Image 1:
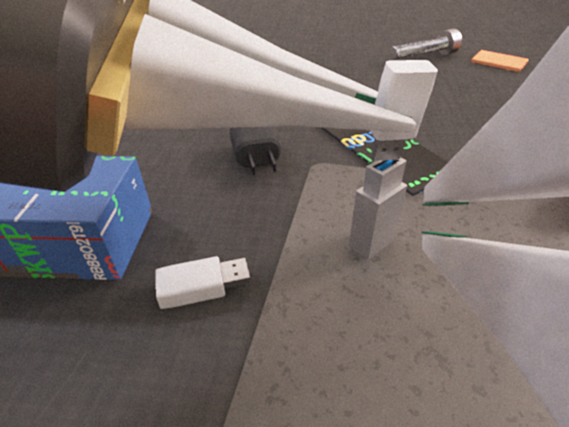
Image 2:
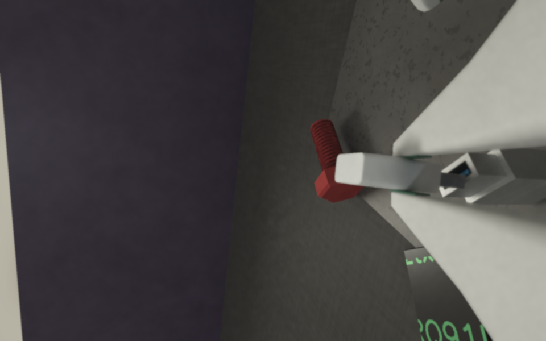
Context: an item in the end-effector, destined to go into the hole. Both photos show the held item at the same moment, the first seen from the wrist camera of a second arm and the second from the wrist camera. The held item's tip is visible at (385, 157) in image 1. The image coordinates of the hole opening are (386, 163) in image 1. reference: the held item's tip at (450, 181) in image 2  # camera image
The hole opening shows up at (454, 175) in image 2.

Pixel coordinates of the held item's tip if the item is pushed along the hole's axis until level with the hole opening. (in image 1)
(384, 161)

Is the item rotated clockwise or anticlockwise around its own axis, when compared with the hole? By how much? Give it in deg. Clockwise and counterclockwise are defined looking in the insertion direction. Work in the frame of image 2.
31 degrees clockwise

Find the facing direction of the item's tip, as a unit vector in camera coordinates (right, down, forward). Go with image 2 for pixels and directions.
[0.95, 0.11, 0.28]

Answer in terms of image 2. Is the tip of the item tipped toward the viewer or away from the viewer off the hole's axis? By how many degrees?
3 degrees toward

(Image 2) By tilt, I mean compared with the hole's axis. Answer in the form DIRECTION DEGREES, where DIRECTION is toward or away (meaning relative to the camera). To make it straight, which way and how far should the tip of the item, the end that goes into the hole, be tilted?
away 3

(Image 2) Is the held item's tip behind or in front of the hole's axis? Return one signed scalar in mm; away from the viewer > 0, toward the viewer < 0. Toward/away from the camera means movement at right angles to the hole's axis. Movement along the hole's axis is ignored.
0

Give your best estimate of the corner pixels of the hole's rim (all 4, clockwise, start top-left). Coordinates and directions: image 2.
(439, 178), (465, 160), (471, 172), (444, 190)

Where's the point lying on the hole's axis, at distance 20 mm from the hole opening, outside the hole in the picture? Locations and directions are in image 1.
(394, 120)

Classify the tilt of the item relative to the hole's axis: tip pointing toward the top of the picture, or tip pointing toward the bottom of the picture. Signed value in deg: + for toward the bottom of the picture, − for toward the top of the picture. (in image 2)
4

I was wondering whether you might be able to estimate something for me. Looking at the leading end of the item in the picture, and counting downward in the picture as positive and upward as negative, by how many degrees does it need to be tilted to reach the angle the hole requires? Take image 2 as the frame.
-4°

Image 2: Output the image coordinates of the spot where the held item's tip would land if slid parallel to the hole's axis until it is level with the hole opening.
(455, 181)

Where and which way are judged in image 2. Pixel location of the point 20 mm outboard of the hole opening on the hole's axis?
(408, 173)

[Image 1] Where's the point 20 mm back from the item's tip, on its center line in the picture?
(397, 115)

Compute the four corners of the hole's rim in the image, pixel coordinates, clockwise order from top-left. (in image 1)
(372, 166), (390, 155), (400, 160), (382, 171)
